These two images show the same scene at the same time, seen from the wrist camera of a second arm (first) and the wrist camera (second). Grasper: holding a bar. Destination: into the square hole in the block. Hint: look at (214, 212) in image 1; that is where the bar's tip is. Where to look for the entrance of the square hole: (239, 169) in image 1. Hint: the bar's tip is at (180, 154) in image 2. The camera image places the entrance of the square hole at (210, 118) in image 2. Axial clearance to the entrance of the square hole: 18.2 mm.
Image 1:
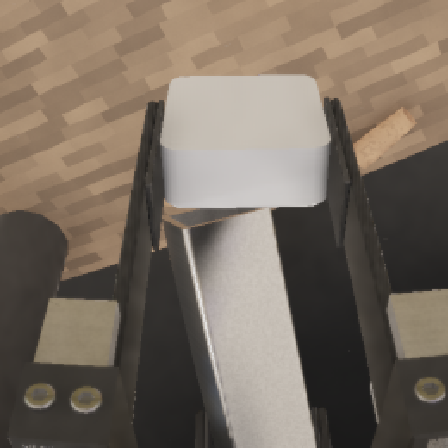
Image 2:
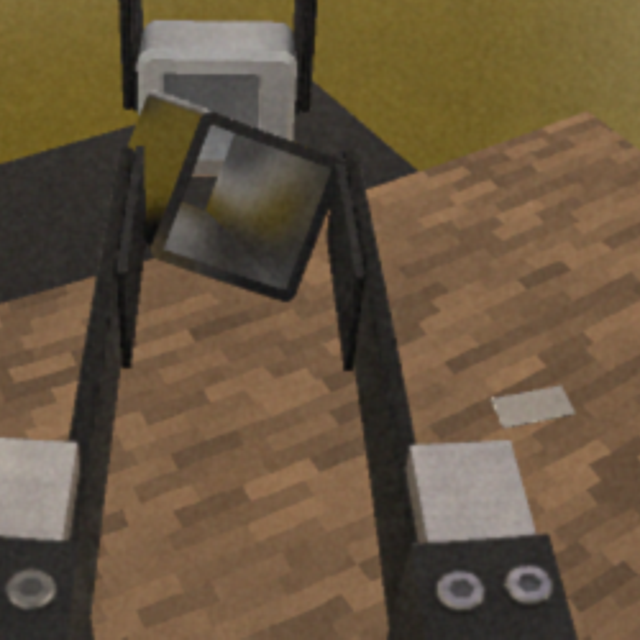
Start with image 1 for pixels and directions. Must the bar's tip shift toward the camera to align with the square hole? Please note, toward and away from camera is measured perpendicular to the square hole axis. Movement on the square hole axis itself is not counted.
Yes

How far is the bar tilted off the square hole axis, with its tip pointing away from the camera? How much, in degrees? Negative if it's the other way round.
27.1

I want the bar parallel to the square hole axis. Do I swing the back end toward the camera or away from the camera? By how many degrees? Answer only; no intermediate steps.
Away, 27.1°

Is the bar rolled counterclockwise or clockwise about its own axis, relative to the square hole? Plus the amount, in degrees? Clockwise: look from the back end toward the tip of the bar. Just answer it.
Clockwise, 22.5°

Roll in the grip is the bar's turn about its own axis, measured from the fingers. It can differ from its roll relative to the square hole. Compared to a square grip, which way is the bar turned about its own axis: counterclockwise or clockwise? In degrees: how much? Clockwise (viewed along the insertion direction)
Clockwise, 20.1°

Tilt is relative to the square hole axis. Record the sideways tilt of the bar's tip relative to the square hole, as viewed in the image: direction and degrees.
Left, 9.7°

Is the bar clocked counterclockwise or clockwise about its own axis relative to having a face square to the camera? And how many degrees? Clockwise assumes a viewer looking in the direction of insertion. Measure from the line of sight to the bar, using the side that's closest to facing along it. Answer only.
Clockwise, 16.5°

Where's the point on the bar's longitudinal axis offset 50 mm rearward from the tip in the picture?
(242, 349)

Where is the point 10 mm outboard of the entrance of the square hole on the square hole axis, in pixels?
(239, 195)

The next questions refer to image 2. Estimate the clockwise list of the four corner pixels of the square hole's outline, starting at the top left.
(159, 73), (262, 74), (259, 161), (161, 159)

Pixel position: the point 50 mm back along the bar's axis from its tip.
(208, 177)

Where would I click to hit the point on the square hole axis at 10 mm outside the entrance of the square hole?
(210, 135)

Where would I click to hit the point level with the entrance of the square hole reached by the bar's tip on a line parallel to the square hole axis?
(182, 122)

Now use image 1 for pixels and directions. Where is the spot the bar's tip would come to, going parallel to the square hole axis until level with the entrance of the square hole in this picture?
(212, 167)

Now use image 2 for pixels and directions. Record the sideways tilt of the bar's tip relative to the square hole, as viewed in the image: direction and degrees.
Left, 8.8°
